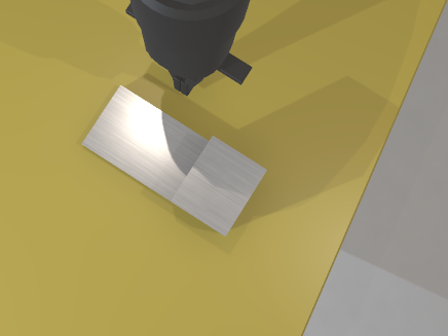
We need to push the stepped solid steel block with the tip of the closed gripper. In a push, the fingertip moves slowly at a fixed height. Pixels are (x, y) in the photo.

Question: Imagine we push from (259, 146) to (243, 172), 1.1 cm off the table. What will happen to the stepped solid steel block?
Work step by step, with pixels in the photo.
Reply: In the photo, it goes mostly down.
The center of mass is at (195, 173).
The push's line passes right of the center of mass.
Pushing down, right of the center of mass, turns it clockwise.
Answer: It slides, and turns clockwise by about 10° (seen from above).
